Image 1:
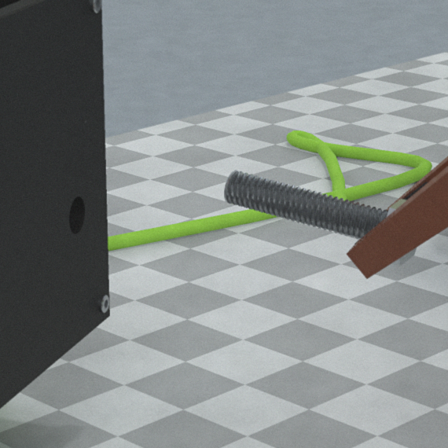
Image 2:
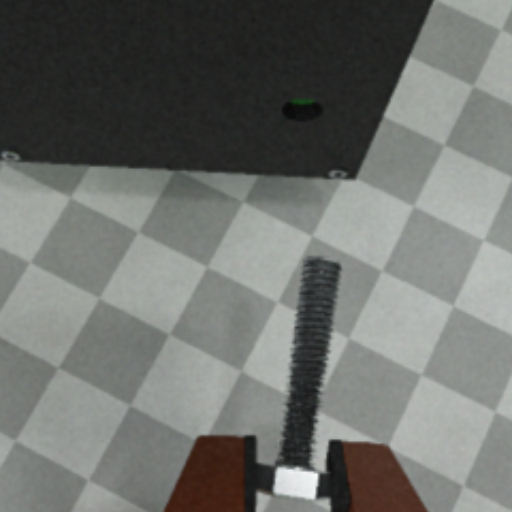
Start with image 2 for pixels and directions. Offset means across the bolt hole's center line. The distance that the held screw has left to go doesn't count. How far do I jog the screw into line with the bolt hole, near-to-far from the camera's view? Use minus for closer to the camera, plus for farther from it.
+9 mm

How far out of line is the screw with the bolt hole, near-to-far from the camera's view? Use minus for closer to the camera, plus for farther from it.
-9 mm

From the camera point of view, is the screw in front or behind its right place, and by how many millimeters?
In front, 9 mm

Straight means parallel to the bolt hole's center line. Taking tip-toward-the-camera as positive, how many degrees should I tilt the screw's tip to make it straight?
-7 degrees

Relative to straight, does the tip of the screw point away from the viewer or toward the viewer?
toward

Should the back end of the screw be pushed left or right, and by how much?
Right, 7°

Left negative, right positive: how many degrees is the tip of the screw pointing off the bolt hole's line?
7°

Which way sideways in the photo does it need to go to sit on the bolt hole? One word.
left

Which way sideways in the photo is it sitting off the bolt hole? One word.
right
